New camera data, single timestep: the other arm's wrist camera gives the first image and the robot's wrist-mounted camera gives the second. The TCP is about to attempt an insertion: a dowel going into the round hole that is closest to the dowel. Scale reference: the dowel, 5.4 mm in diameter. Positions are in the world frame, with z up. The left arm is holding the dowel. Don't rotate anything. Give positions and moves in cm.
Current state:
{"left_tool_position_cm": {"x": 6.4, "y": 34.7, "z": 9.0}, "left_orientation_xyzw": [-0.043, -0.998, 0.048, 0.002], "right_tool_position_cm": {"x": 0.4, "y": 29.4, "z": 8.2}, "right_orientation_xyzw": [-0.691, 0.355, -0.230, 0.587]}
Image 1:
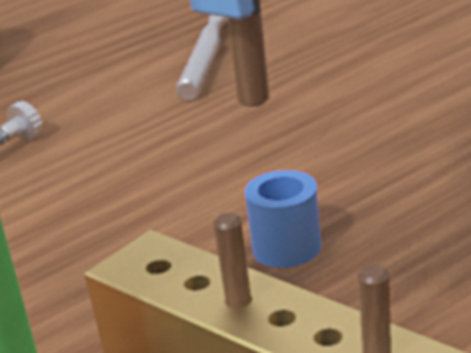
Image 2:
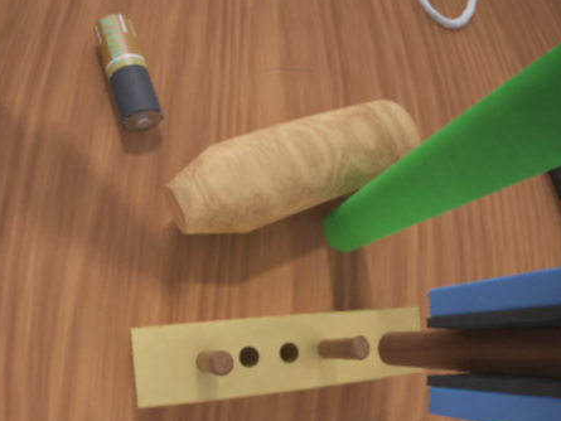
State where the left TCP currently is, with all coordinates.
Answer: {"x": 6.4, "y": 34.7, "z": 9.0}

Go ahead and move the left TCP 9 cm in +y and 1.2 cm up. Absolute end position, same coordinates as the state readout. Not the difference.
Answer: {"x": 6.4, "y": 43.7, "z": 10.2}
